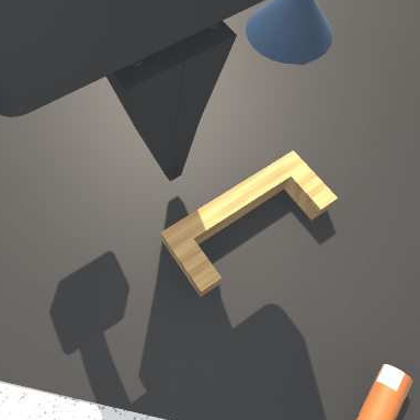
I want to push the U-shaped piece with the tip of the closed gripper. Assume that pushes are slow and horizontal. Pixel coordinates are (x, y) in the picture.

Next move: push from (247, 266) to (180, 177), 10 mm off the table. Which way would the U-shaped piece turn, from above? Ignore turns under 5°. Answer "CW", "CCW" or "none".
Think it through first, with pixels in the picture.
In the picture, it goes mostly up.
The center of mass is at (242, 212).
The push's line passes left of the center of mass.
Pushing up, left of the center of mass, turns it clockwise.
Answer: CW
